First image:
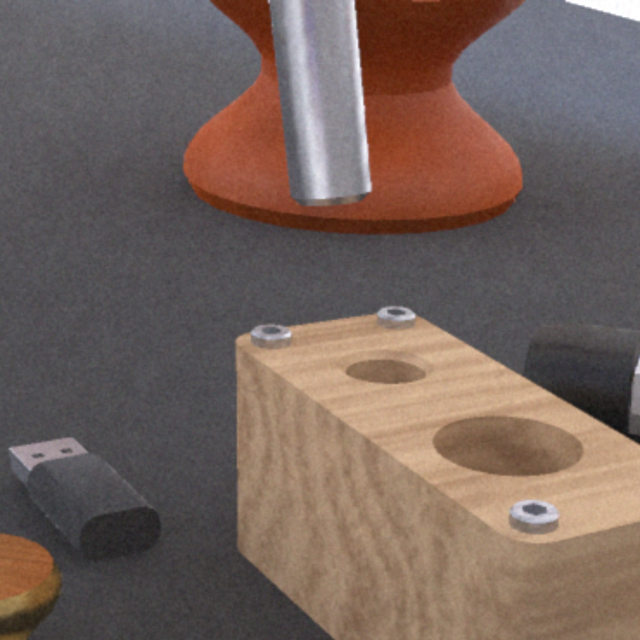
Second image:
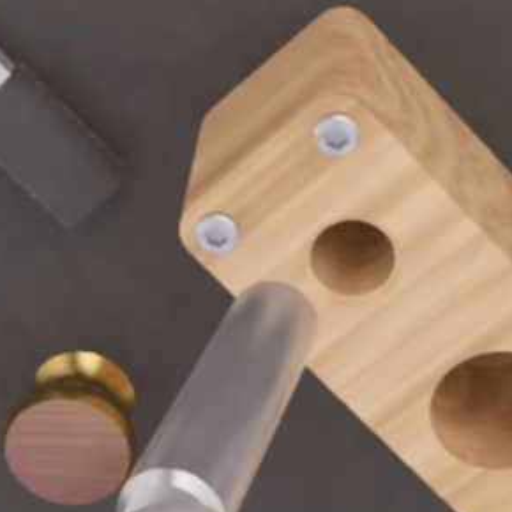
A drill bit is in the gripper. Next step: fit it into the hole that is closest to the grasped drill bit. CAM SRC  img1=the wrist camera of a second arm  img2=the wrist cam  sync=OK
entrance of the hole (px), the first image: (385,366)
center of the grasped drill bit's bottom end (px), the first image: (331,201)
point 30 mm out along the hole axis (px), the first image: (393,172)
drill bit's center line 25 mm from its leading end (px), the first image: (314,25)
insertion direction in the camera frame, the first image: [-0.06, 0.87, 0.49]
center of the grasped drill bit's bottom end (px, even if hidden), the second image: (275,319)
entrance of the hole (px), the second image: (352,262)
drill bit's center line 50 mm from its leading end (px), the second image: (184,494)
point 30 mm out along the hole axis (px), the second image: (349,366)
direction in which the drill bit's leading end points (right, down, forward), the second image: [0.25, -0.42, 0.87]
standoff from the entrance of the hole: 23.9 mm
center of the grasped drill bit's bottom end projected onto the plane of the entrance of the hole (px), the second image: (284,239)
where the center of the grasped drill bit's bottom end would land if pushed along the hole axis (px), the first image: (328,351)
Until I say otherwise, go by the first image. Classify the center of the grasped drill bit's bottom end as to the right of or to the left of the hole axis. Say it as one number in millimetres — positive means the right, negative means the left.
-9.0
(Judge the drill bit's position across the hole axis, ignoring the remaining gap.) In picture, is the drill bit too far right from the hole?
No
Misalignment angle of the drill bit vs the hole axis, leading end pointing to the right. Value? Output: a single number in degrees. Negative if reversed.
+7
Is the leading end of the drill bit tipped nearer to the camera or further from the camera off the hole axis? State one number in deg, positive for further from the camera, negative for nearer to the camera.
-8
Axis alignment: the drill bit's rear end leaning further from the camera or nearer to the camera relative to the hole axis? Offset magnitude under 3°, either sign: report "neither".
further
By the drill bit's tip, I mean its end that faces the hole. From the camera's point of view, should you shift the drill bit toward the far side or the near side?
The near side
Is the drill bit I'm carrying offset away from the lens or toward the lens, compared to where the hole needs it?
It's offset away from the lens.
